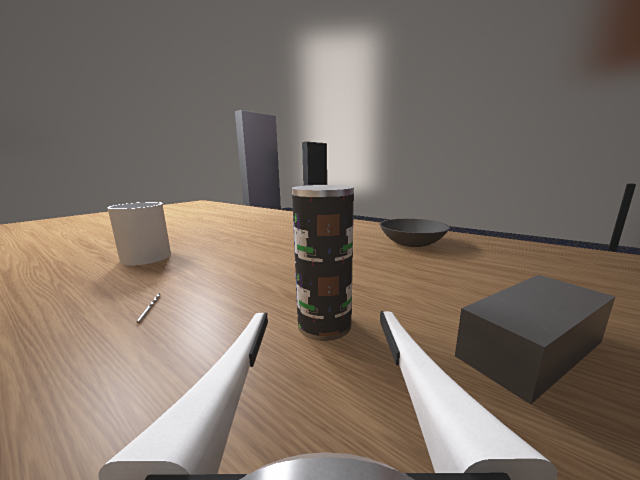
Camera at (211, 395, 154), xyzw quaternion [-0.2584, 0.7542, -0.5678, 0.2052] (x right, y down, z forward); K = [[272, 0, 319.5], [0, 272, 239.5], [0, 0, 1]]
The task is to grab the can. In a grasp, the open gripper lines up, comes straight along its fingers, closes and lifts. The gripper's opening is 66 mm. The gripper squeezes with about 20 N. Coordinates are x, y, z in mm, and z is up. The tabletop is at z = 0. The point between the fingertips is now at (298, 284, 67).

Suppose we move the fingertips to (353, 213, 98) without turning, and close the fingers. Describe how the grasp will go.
It's held firmly, and lifts cleanly.
